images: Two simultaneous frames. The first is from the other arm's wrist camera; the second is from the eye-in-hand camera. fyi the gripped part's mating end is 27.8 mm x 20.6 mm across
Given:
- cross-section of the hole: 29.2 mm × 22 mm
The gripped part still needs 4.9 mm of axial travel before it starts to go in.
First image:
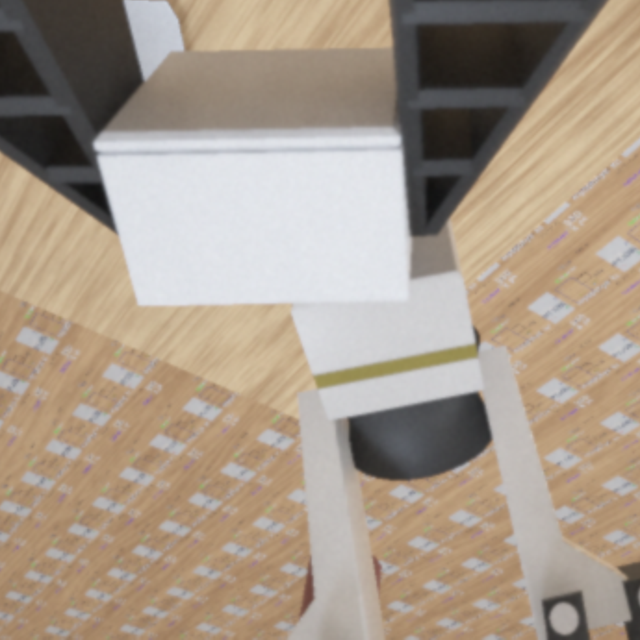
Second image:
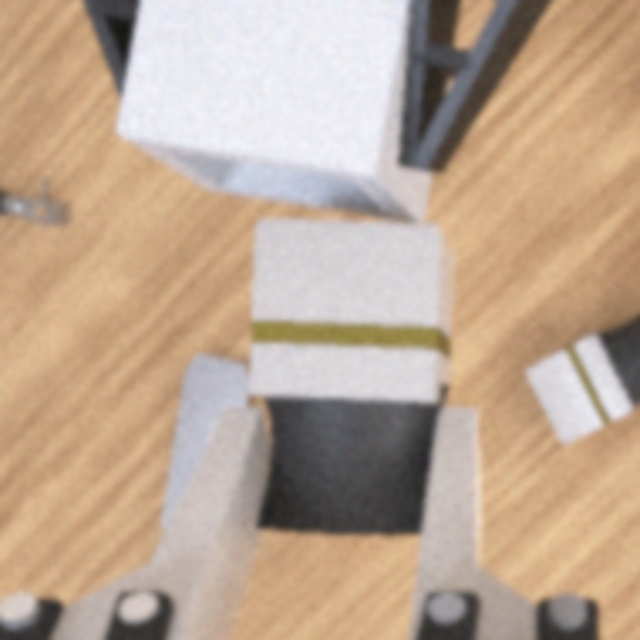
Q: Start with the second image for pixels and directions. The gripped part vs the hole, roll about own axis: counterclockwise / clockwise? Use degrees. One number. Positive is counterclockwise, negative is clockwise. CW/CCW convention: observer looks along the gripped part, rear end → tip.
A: -6
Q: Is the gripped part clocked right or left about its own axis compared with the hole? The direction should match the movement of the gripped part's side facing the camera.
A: Right
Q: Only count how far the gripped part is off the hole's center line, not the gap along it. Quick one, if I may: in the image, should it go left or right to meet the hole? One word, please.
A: left
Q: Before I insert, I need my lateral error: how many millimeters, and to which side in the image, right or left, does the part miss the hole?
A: 13 mm, right
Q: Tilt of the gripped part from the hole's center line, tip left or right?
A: Left
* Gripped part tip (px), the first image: x=373, y=251
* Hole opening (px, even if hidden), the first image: x=291, y=243
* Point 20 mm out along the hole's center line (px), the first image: x=304, y=338
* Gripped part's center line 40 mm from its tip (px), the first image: x=415, y=413
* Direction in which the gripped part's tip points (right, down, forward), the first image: [-0.15, -0.83, -0.53]
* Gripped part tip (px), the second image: x=361, y=233
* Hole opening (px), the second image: x=281, y=184
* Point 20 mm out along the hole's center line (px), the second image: x=258, y=309
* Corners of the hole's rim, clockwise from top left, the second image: x=161, y=148, x=351, y=179, x=389, y=215, x=222, y=188
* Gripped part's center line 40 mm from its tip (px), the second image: x=351, y=484
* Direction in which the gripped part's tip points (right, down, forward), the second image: [0.04, -1.00, 0.00]
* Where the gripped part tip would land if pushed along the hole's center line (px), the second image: x=366, y=203
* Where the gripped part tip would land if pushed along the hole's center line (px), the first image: x=371, y=227
